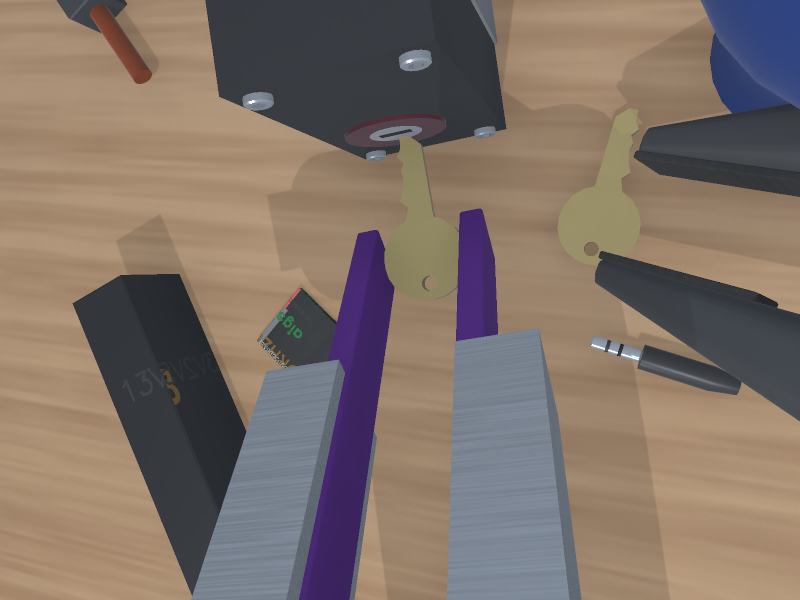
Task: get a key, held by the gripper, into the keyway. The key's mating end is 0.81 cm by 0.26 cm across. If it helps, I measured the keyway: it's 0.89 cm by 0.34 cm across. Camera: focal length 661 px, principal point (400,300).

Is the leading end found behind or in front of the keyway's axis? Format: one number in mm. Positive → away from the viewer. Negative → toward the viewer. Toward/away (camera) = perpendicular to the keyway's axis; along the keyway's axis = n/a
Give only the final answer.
0.3

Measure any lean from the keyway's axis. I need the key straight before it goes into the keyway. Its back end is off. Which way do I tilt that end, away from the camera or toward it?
Away from the camera.

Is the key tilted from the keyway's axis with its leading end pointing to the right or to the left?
Left

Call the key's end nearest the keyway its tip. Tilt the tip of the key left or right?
Right
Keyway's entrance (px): (395,133)
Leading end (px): (405,137)
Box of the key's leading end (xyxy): [399, 135, 410, 139]
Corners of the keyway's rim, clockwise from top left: (378,135), (409,128), (413,131), (382,138)
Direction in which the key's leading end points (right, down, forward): [-0.17, -0.98, 0.04]
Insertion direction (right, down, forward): [-0.14, -0.99, -0.01]
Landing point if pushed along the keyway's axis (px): (404,132)
